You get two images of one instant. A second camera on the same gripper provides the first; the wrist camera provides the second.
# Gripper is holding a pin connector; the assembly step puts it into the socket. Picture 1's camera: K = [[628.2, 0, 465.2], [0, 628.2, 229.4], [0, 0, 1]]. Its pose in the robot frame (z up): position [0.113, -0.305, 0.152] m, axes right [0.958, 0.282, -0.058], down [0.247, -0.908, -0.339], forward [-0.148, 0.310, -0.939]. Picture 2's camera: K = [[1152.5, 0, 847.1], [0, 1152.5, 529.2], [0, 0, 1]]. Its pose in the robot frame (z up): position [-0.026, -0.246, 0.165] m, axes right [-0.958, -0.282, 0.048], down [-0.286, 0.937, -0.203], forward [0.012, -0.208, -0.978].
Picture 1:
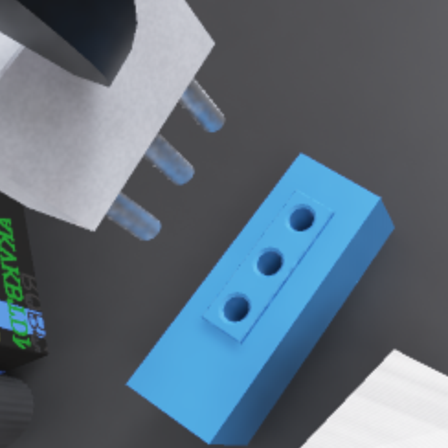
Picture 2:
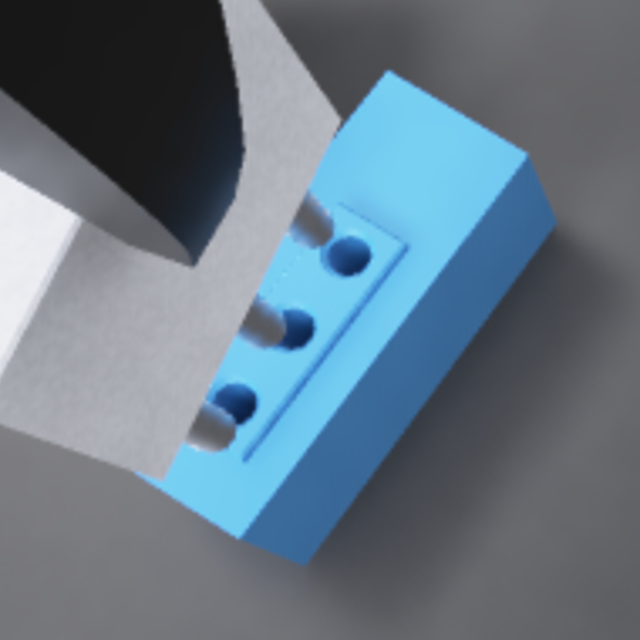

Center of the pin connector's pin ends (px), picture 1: (181, 173)
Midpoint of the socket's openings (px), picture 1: (268, 262)
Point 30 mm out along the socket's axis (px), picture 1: (208, 212)
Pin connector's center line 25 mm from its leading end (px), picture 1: (96, 94)
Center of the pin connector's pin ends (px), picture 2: (263, 327)
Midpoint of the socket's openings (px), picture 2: (290, 326)
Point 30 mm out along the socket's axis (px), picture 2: (167, 217)
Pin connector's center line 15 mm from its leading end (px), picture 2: (199, 278)
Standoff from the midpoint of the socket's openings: 2.53 cm
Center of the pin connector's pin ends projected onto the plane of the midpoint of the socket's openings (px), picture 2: (352, 402)
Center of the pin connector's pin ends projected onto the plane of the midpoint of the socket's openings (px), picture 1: (235, 220)

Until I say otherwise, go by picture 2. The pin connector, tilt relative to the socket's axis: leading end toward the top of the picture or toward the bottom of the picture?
Up

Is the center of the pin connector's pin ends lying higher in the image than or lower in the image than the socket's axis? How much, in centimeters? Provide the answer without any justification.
Lower, 1.00 cm

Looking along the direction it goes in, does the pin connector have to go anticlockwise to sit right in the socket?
No

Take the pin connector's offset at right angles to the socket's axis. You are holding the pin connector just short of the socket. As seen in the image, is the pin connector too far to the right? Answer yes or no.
Yes

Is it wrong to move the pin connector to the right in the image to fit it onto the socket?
Yes
